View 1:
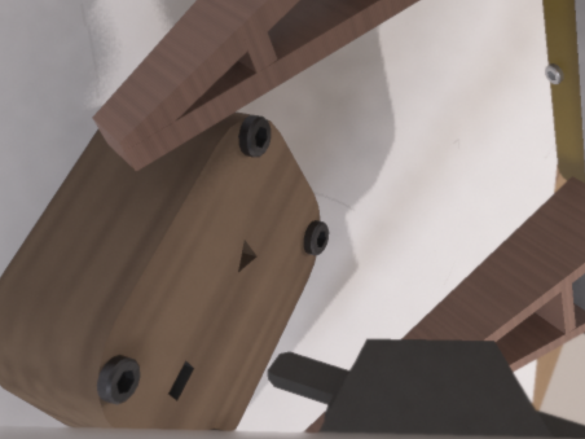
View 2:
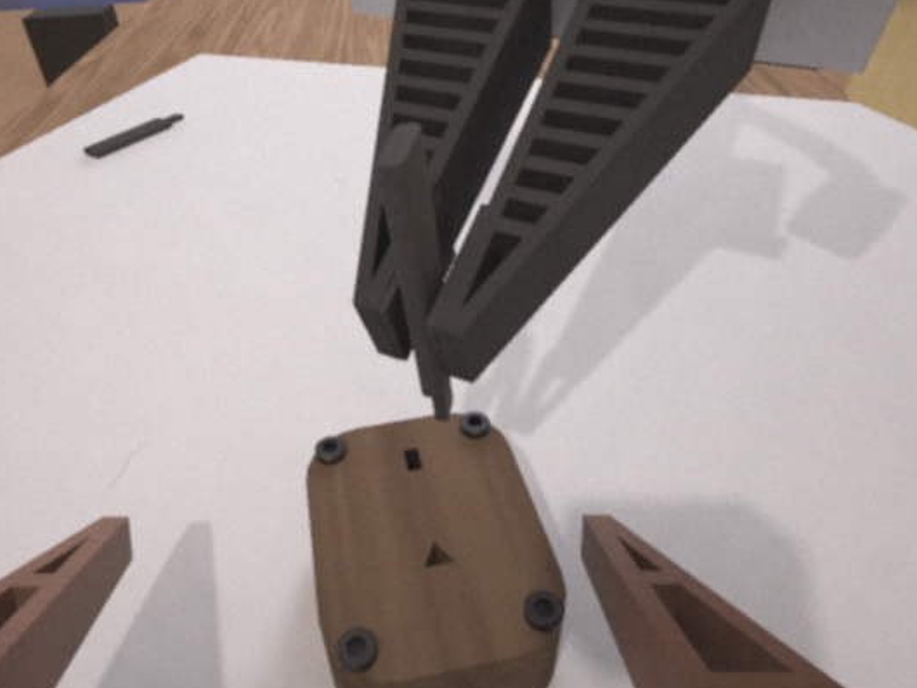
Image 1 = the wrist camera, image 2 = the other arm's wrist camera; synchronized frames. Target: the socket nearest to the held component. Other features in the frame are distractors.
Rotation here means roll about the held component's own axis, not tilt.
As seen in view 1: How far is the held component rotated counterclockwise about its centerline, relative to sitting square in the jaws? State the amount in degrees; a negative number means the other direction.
12
